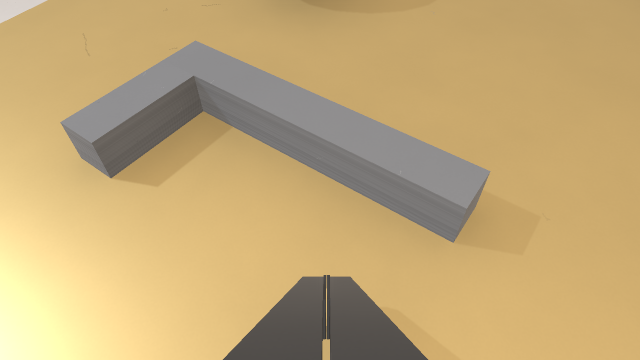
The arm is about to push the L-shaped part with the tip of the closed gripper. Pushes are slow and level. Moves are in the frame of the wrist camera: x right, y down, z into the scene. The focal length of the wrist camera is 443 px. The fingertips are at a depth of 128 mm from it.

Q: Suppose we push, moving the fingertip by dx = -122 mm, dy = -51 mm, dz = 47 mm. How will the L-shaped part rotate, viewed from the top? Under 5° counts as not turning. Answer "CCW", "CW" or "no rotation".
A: no rotation

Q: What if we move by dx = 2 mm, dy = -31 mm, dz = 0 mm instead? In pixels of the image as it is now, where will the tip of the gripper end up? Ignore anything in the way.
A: (333, 184)
